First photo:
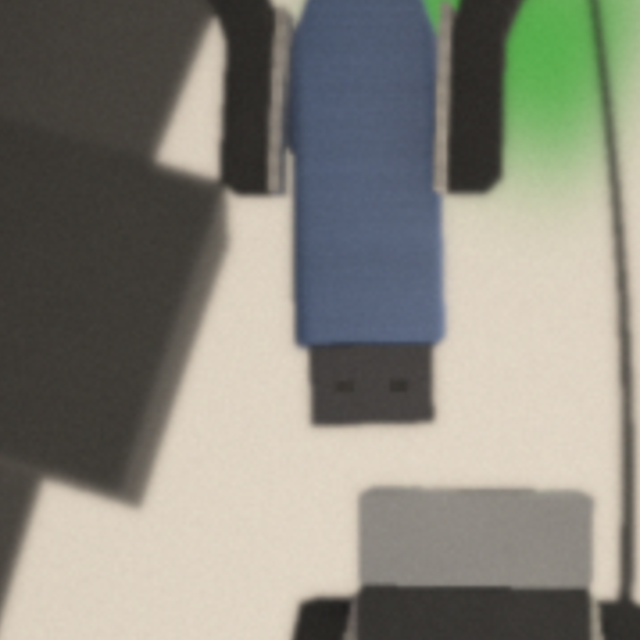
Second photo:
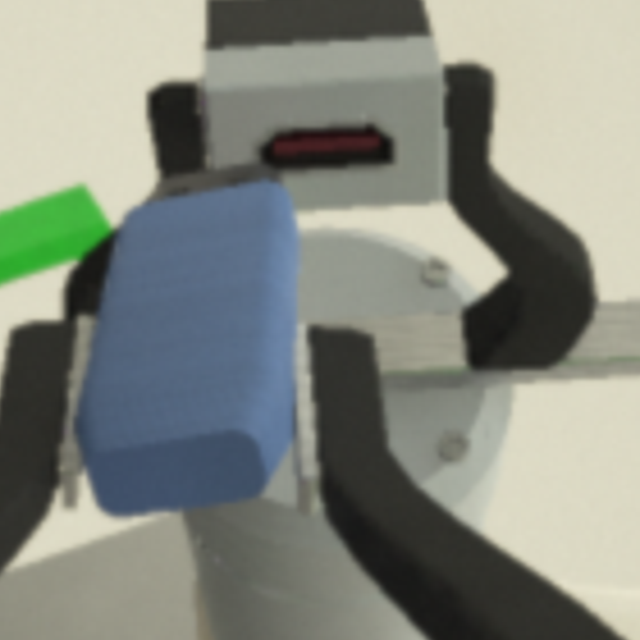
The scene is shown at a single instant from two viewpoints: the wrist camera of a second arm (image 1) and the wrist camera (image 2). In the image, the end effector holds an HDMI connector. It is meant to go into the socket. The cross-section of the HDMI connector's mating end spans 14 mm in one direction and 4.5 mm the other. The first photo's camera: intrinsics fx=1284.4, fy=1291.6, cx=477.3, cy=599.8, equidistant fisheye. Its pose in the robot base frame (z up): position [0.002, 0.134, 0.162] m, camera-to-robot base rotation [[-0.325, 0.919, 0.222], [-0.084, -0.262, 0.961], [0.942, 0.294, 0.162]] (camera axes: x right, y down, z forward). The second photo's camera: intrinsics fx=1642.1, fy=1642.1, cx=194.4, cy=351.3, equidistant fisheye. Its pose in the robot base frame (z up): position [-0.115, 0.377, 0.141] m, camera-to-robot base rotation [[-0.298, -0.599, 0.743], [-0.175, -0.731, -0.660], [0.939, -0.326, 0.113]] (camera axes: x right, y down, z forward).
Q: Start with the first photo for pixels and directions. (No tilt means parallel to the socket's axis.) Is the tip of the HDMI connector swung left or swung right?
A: It's swung right.
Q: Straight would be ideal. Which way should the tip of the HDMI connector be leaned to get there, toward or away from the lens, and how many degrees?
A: Away from the lens, 3.1°
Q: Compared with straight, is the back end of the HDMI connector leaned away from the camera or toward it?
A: Away from the camera
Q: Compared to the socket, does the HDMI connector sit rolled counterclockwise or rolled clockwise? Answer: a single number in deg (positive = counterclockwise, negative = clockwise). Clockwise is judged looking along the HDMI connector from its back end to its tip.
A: 9.0
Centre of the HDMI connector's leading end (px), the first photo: (371, 425)
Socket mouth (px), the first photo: (476, 489)
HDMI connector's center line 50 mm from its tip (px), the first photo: (363, 5)
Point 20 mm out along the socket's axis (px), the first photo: (479, 311)
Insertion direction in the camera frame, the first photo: [-0.02, 0.99, 0.13]
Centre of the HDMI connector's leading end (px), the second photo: (215, 188)
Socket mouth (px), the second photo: (327, 147)
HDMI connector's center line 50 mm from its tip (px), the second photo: (176, 470)
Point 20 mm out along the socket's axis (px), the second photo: (337, 242)
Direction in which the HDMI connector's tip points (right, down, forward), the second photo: [0.07, -0.52, 0.85]
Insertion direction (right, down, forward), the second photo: [0.02, -0.56, 0.83]
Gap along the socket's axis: 7.0 mm
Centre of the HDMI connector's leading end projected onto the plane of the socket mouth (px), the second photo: (216, 156)
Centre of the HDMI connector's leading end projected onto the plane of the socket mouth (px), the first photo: (370, 488)
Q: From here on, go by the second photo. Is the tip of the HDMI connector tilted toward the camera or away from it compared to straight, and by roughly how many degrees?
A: Away from the camera, 2.9°
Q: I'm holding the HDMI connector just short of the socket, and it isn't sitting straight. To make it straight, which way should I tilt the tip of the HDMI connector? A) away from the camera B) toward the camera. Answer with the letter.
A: B
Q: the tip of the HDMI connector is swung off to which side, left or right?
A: right
